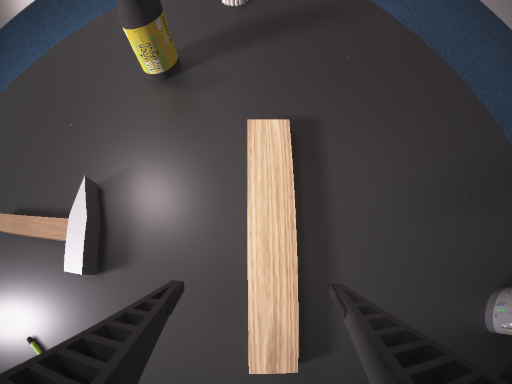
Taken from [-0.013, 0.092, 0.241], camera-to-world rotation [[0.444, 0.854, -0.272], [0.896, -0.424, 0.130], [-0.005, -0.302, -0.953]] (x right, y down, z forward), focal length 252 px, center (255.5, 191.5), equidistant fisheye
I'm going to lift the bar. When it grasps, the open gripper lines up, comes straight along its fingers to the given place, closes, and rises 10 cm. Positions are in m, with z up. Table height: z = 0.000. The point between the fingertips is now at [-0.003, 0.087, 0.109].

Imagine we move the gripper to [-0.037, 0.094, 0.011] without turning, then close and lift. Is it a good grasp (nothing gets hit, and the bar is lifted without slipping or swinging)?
No

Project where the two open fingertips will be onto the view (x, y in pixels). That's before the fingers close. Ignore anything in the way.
[205, 243] and [288, 245]

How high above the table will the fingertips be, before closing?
0.011 m

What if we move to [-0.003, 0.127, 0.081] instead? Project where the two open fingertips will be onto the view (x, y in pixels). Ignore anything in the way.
[253, 256] and [366, 254]

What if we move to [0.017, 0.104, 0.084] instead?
[233, 302] and [353, 299]

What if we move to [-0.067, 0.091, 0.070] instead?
[170, 198] and [275, 200]

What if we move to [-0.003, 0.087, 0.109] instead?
[184, 285] and [328, 288]
